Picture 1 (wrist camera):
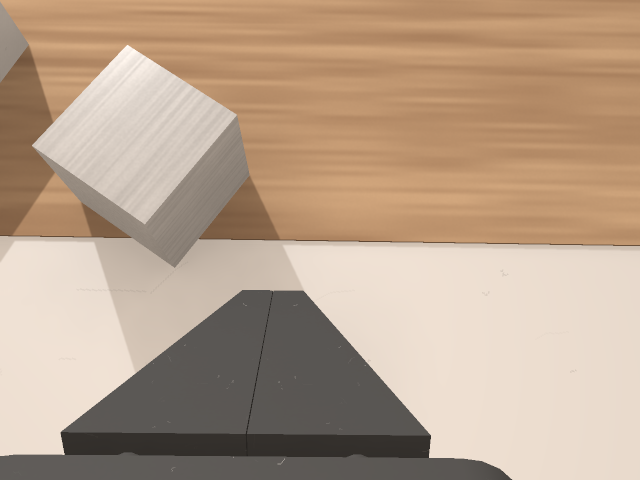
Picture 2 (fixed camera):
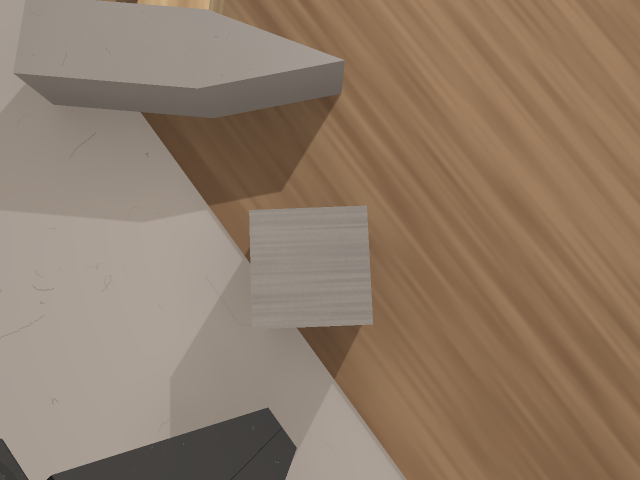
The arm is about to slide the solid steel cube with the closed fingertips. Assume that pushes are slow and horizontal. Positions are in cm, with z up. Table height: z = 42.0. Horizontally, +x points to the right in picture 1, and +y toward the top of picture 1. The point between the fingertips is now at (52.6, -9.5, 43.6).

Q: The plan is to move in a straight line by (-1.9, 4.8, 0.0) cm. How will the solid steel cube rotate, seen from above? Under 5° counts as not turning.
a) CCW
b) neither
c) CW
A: a

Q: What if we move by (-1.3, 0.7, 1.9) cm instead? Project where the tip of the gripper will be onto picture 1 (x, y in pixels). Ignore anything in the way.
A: (216, 266)

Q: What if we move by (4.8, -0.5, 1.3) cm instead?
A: (468, 321)
